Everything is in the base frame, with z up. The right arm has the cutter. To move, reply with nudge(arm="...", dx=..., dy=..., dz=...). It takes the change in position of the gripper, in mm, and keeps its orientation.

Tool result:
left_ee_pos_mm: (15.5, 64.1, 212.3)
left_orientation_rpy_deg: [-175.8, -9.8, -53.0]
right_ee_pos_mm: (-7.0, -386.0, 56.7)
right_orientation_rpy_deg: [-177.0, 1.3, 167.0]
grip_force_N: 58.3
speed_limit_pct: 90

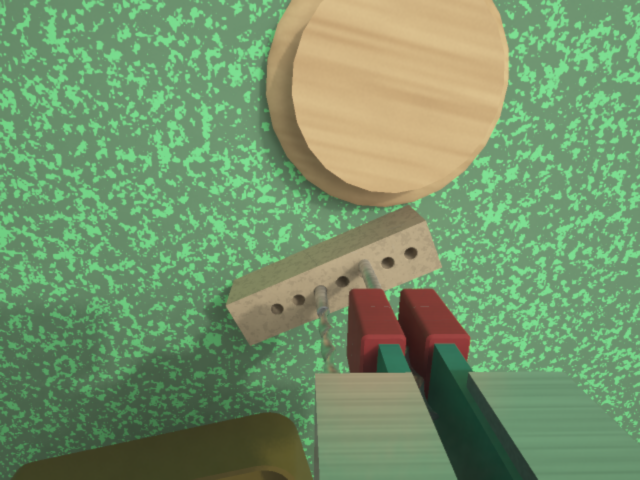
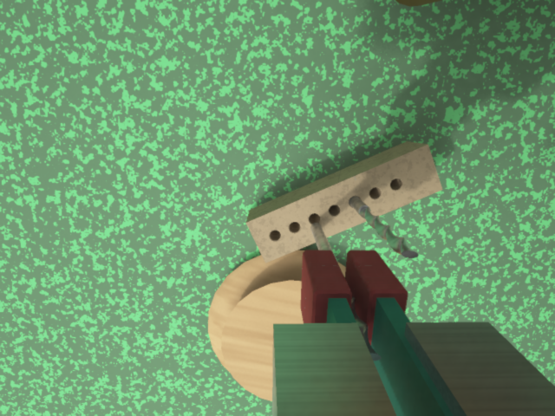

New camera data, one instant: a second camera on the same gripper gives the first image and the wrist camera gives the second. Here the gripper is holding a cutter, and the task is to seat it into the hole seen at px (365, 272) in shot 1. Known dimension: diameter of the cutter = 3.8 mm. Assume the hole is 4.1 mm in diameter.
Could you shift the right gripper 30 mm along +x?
nudge(arm="right", dx=30.0, dy=0.0, dz=0.0)

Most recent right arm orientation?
[-177.0, 1.3, 167.0]

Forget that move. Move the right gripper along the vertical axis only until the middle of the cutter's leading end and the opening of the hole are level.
nudge(arm="right", dx=0.0, dy=0.0, dz=-0.2)
